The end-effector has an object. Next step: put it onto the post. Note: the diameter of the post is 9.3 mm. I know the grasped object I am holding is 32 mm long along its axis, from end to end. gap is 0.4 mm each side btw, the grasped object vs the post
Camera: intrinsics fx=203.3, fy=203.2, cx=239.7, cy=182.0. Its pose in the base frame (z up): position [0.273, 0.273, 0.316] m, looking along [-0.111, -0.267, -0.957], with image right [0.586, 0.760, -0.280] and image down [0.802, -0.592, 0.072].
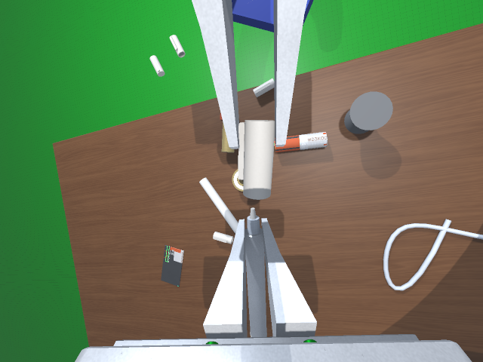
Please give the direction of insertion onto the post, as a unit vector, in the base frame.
[0.77, -0.60, -0.23]
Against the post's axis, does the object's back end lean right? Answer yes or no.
Yes
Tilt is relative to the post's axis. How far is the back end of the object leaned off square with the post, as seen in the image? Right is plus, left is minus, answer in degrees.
4°
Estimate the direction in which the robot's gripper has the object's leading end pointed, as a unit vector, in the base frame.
[0.71, -0.66, -0.25]
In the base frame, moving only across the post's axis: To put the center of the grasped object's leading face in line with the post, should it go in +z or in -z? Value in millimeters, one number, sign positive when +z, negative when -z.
-39.8
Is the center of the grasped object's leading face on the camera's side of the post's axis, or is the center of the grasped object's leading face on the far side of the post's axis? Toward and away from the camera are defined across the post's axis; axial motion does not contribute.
Camera's side
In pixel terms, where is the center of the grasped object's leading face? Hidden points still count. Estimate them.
(256, 194)
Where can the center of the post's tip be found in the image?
(252, 208)
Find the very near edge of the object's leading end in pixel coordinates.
(257, 199)
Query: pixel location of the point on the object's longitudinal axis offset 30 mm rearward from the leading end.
(260, 125)
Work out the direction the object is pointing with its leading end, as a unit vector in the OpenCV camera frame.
[-0.02, 0.94, 0.33]
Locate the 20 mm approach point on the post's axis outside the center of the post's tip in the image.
(251, 181)
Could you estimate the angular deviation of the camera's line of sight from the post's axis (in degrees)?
65°
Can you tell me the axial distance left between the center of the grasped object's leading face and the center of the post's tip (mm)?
26.6 mm
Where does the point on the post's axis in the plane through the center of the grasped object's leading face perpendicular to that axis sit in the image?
(251, 171)
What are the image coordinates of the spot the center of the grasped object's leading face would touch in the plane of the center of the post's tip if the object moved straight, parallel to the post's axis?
(258, 244)
